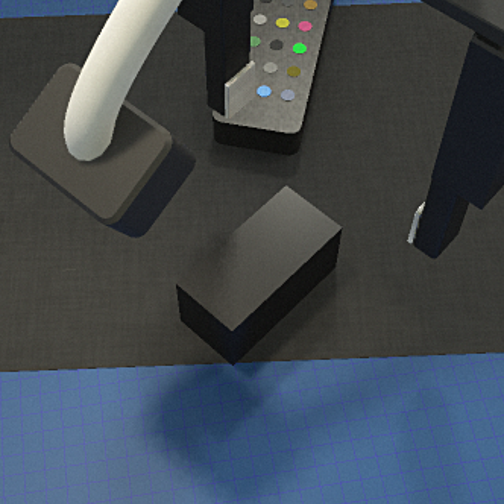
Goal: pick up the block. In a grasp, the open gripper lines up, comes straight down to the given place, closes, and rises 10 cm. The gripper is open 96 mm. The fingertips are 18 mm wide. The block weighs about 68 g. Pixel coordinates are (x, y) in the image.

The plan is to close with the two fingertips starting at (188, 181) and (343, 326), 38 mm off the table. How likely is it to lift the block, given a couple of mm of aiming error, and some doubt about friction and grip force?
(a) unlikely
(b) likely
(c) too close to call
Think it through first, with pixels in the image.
Way in: clear.
Between the pads: nothing. They close 4 mm short of it.
Answer: a
